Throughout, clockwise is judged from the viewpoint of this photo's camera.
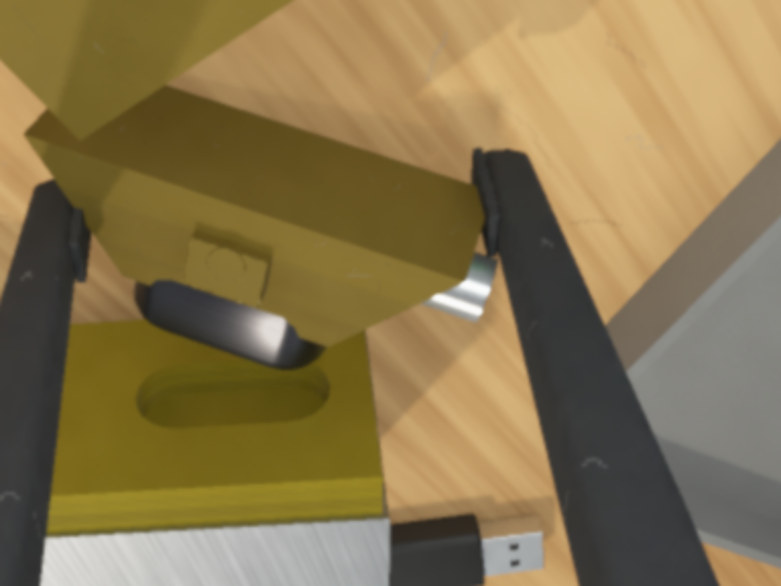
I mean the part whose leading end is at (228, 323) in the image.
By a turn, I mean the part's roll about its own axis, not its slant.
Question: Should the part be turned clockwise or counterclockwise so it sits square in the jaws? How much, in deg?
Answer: 18 deg counterclockwise

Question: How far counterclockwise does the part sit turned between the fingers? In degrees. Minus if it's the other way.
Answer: -18
